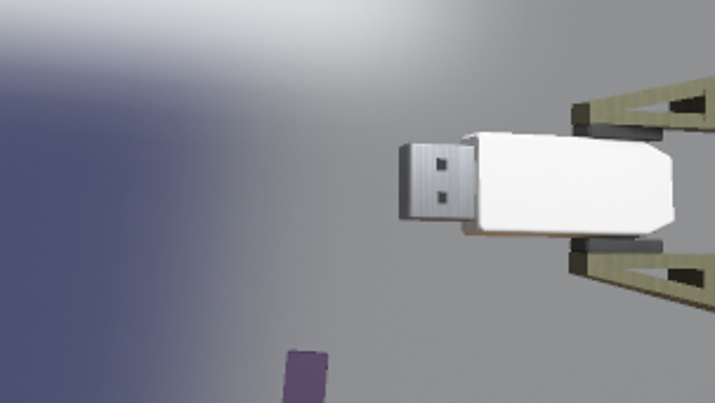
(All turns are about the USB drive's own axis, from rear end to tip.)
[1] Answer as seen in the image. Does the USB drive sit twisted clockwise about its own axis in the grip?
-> No
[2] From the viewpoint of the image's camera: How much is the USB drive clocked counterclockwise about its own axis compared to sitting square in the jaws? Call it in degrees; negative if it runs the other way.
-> +6
